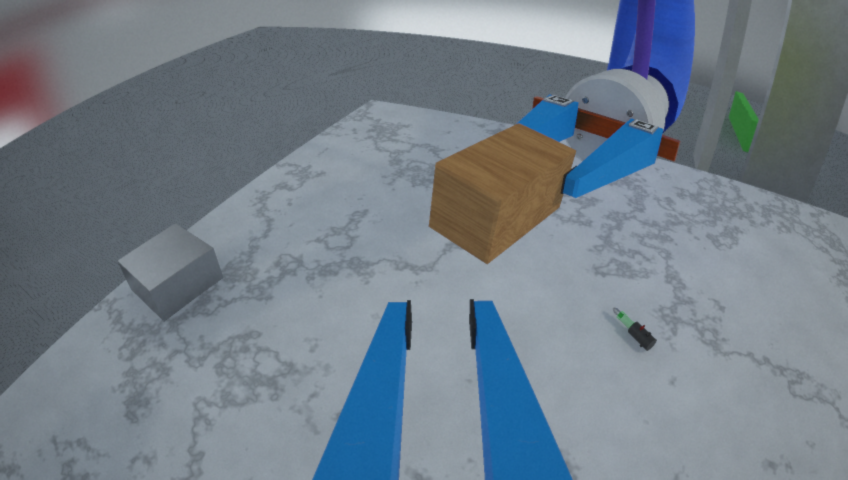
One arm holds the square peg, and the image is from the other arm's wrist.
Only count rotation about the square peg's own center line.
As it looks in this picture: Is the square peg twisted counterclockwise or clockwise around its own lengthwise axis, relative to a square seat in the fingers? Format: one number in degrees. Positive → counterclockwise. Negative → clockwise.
-7
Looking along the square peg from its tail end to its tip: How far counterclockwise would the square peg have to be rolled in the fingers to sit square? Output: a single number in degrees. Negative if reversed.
-7
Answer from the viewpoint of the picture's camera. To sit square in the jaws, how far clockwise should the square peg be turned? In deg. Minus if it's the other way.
-7
